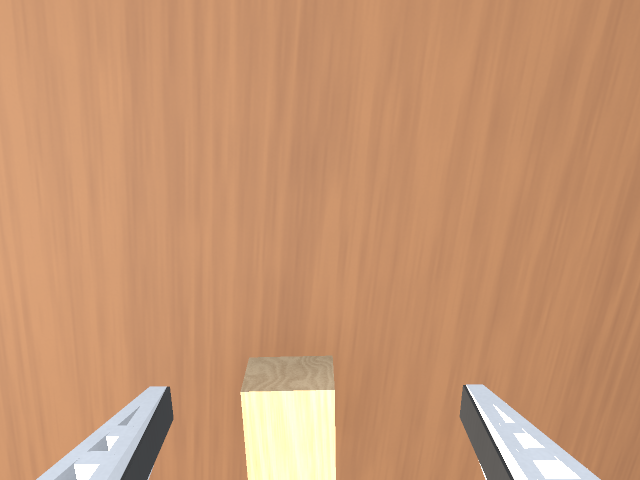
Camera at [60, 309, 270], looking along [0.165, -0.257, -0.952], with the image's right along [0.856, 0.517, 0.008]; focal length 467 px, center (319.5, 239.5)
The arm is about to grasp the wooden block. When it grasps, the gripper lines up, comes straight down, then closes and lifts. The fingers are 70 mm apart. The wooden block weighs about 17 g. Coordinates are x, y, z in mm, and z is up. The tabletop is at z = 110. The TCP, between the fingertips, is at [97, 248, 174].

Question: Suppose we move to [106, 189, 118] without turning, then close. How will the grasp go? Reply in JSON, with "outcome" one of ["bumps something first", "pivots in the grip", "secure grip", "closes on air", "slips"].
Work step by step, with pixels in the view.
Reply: Open fingertips: [169, 431] and [347, 429]
Their height above the table: 8 mm
Way in: clear.
The fingers overlap it by 14 mm from their tips.
Width at the pads: 33 mm
Once gripped, the pads press on it about 5° from head-on.
Weight: about 17 g
Center of mass: [291, 417], 9 mm horizontally from the middle of where it's gripped
The pads can hold that.
Answer: {"outcome": "secure grip"}

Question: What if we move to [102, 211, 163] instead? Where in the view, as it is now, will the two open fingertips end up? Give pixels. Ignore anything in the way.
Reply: [144, 479] and [389, 478]

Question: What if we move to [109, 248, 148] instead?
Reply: [233, 363] and [466, 362]
